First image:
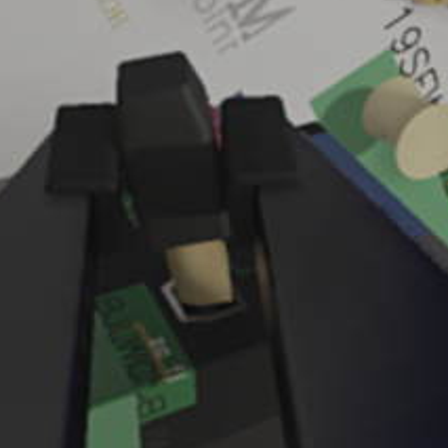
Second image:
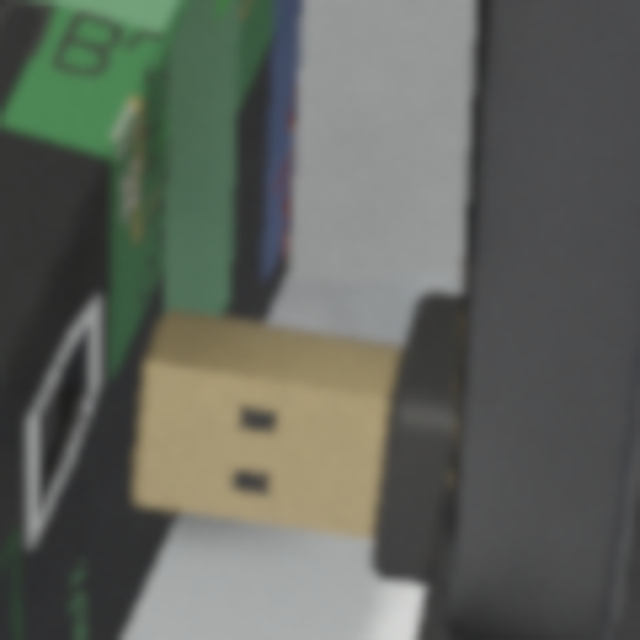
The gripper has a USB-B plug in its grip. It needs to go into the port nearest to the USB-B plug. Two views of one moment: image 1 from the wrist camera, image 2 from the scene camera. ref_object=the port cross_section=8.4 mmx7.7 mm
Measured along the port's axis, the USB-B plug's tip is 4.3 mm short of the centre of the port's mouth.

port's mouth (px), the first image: (202, 294)
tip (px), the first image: (203, 283)
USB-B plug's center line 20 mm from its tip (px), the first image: (175, 171)
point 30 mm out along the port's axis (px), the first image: (195, 115)
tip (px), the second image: (150, 394)
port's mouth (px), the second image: (63, 412)
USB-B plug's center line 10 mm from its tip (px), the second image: (353, 426)
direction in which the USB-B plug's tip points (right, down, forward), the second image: [-0.98, -0.16, 0.09]
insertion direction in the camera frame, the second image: [-0.94, -0.29, 0.18]
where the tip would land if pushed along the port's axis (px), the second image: (68, 370)
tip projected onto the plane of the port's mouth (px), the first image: (204, 307)
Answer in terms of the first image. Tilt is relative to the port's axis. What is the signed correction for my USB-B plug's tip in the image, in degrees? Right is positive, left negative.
-9°
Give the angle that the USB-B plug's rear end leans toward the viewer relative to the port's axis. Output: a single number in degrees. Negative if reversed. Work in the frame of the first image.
4
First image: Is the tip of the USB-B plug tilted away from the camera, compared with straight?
Yes
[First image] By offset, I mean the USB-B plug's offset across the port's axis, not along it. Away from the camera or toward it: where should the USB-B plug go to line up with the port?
Away from it
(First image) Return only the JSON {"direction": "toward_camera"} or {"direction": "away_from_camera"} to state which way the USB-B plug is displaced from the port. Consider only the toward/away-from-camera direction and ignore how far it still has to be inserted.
{"direction": "toward_camera"}
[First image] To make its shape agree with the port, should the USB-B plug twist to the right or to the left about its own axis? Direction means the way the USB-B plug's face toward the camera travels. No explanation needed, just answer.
right
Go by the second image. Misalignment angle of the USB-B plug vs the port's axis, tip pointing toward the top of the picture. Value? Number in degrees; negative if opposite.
-8
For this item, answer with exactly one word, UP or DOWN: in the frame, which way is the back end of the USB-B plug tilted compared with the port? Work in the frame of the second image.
UP
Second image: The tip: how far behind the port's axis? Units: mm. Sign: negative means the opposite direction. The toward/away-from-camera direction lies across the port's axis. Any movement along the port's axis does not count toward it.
-1.6
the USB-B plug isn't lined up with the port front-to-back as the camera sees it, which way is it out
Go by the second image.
forward, toward the camera
